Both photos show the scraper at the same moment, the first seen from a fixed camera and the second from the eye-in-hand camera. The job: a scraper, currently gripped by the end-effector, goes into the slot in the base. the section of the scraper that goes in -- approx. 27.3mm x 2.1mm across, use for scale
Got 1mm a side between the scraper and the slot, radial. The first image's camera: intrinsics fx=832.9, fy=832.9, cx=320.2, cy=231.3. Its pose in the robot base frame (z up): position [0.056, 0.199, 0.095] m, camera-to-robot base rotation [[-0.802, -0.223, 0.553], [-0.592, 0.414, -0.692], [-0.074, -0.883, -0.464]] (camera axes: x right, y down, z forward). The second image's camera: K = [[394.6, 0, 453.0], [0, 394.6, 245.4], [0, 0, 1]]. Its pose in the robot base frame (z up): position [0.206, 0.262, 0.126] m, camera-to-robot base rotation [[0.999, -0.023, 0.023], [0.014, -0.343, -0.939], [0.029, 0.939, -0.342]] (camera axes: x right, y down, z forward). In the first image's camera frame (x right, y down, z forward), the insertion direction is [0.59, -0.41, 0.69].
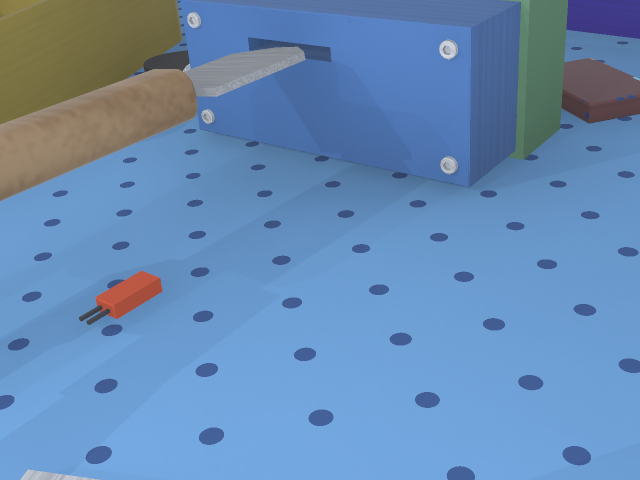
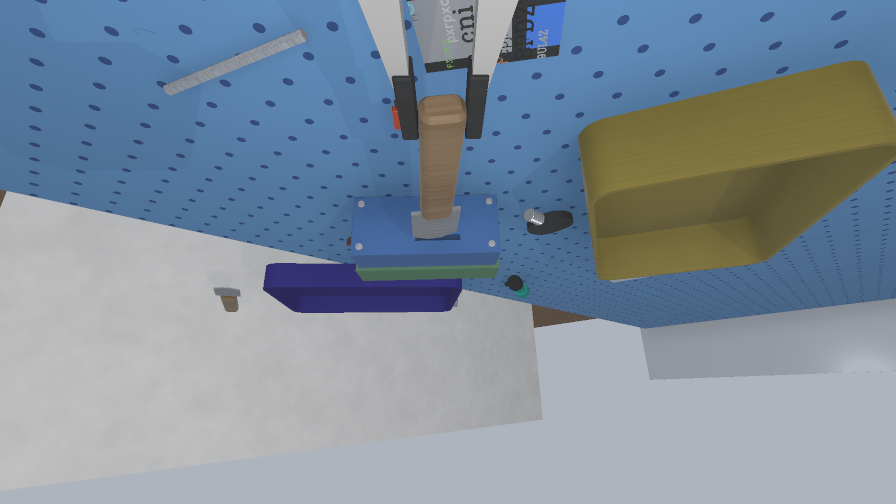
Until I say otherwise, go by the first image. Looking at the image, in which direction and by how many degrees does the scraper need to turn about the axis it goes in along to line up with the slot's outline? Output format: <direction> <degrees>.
clockwise 8
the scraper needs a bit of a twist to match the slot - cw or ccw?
cw
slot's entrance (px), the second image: (437, 237)
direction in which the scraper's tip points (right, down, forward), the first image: [0.64, -0.40, 0.66]
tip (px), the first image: (286, 48)
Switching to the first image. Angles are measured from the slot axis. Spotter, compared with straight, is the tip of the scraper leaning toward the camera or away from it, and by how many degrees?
Toward the camera, 3°
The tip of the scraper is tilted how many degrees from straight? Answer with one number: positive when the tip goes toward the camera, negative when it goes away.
+3°
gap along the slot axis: 3.1 mm
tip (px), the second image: (434, 237)
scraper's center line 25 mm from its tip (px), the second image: (435, 221)
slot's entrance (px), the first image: (288, 49)
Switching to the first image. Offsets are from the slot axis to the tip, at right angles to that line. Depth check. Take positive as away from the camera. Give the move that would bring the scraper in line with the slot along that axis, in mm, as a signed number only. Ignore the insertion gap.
+2.3
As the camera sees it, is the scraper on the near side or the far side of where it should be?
the near side
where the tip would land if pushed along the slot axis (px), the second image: (434, 239)
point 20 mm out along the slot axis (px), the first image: (240, 69)
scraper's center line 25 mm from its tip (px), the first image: (221, 74)
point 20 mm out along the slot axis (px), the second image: (436, 225)
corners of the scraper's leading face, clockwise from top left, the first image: (275, 47), (297, 46), (298, 50), (276, 51)
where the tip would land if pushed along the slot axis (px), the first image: (293, 46)
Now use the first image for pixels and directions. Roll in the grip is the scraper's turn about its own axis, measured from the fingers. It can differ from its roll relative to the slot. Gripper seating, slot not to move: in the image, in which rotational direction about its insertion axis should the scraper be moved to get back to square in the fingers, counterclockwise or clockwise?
Clockwise
